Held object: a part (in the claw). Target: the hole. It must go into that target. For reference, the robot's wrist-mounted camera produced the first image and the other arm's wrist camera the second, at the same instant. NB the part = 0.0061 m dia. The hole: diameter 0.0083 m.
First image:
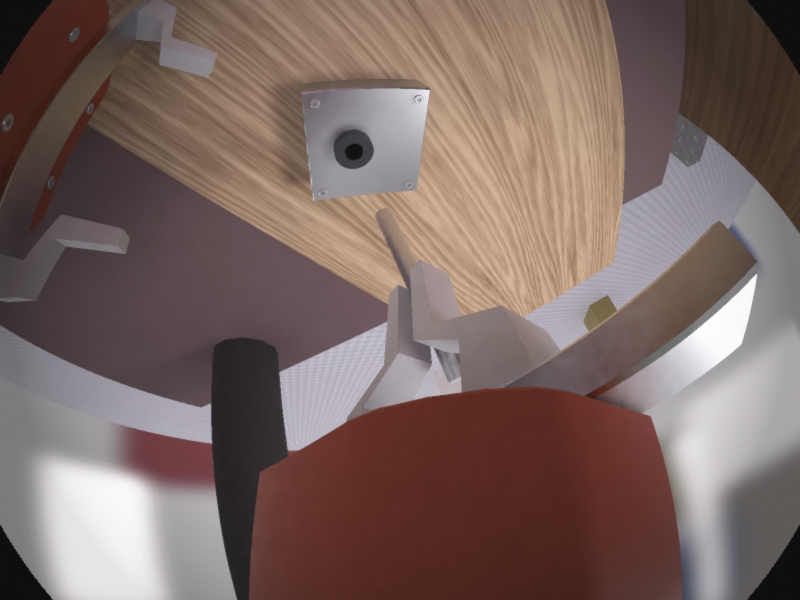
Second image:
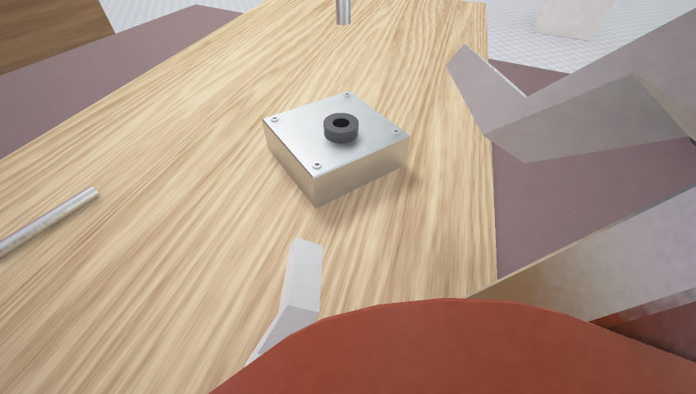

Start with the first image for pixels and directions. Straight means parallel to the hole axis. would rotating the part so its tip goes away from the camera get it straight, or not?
yes
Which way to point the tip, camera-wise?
Away from the camera.
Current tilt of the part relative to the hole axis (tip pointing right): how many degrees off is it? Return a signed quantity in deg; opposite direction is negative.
-5
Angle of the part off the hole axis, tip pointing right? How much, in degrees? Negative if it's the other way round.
-5
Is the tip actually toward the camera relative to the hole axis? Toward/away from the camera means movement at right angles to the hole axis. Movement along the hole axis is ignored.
No
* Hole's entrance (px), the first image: [354, 152]
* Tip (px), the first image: [383, 214]
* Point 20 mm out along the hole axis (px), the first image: [360, 172]
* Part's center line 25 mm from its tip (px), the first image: [409, 269]
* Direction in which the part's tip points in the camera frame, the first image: [-0.34, -0.81, 0.47]
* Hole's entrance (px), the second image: [341, 122]
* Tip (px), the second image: [343, 23]
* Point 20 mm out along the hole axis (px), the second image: [340, 84]
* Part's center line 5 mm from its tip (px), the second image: [343, 9]
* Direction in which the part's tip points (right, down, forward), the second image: [0.00, 0.76, 0.65]
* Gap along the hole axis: 43.5 mm
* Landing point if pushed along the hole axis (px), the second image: [343, 115]
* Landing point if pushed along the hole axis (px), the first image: [364, 159]
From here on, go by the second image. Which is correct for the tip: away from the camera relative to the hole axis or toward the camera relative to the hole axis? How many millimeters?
Away, 6.1 mm
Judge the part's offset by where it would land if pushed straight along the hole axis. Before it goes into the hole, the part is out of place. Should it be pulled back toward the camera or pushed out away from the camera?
Pulled back
